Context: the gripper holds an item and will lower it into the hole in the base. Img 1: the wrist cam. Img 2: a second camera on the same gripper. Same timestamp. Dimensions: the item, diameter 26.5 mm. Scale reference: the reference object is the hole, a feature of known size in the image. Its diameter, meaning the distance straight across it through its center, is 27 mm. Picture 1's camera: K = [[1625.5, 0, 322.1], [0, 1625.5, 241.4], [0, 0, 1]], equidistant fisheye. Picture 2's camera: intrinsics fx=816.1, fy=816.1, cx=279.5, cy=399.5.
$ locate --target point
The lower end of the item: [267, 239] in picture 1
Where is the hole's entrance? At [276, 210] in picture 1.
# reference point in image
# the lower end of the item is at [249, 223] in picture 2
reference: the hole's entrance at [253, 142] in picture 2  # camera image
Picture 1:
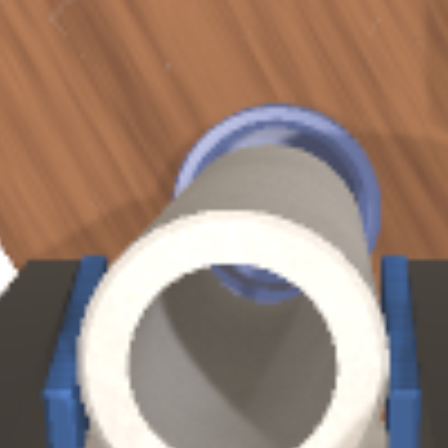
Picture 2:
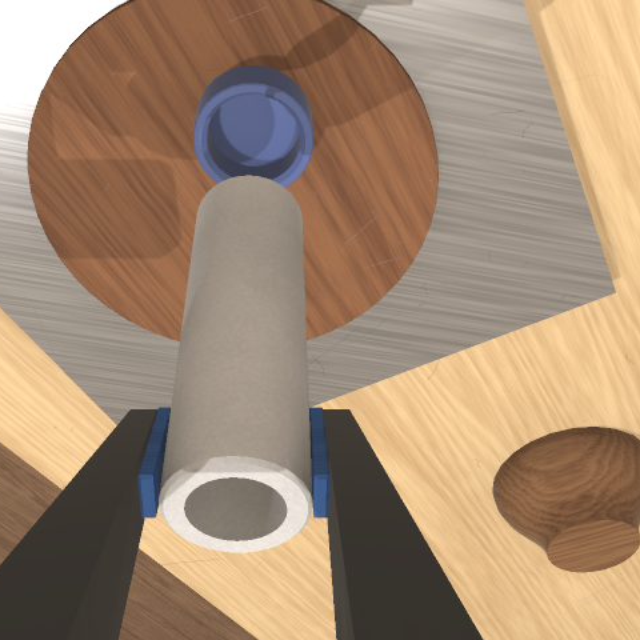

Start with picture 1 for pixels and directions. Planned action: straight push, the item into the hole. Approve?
Yes. It's lined up and straight, so guide it straight in.
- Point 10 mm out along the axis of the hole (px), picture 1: [275, 216]
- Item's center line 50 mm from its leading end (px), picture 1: [252, 294]
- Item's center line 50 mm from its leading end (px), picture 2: [243, 356]
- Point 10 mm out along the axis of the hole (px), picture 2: [252, 160]
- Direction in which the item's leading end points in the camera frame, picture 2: [0.00, -0.70, 0.71]
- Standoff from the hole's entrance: 41 mm
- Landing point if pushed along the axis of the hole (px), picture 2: [254, 143]
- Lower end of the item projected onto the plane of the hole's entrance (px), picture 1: [275, 209]
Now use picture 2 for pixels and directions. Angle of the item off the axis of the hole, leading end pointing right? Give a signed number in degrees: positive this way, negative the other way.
-0.2
